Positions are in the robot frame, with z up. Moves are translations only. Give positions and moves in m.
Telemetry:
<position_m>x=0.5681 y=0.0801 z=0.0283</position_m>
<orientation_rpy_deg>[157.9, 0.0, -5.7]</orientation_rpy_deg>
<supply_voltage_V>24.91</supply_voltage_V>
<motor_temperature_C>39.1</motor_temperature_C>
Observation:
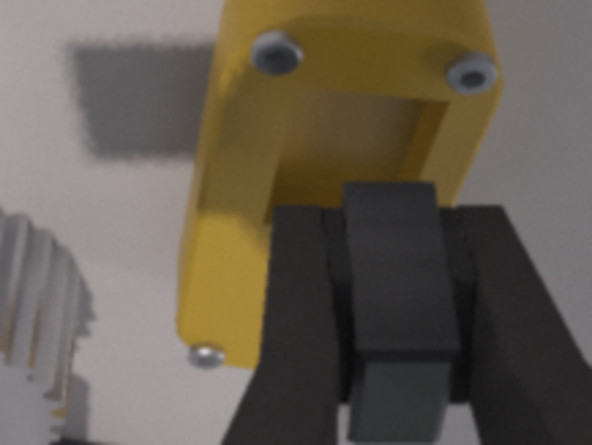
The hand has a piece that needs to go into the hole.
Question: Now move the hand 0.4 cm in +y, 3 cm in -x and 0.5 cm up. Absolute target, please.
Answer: x=0.5381 y=0.0841 z=0.0333
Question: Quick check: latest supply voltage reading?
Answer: 24.91 V
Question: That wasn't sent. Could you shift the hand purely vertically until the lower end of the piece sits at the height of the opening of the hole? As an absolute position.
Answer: x=0.5681 y=0.0801 z=0.0183
